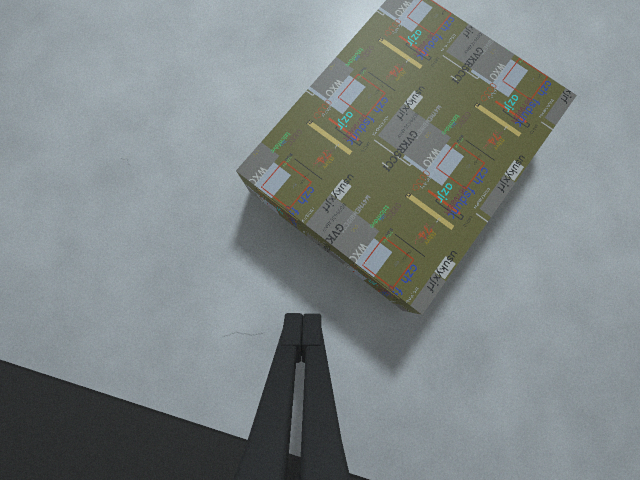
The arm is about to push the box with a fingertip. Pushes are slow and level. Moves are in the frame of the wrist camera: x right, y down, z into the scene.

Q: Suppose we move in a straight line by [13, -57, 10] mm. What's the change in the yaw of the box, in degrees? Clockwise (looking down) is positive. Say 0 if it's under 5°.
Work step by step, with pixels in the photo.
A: The push goes from [303, 322] to [330, 205].
In the photo, it goes mostly up.
The center of mass is at [402, 146]. Projected to the push's height, it's at [398, 154].
The push's line passes left of the center of mass.
Pushing up, left of the center of mass, turns it clockwise.
Answer: 8
